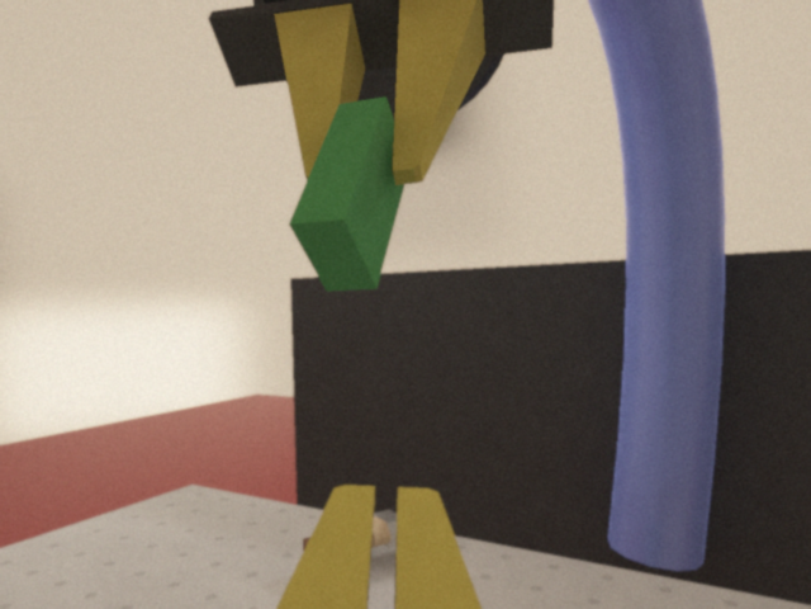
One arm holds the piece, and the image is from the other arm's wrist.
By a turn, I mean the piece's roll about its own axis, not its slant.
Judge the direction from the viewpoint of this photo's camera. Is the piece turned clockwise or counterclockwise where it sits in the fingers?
counterclockwise
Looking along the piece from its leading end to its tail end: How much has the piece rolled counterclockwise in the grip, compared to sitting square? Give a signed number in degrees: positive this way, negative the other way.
7
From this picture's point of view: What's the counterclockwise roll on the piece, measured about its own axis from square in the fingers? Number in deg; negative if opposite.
7
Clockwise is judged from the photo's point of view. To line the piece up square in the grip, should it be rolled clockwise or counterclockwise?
clockwise
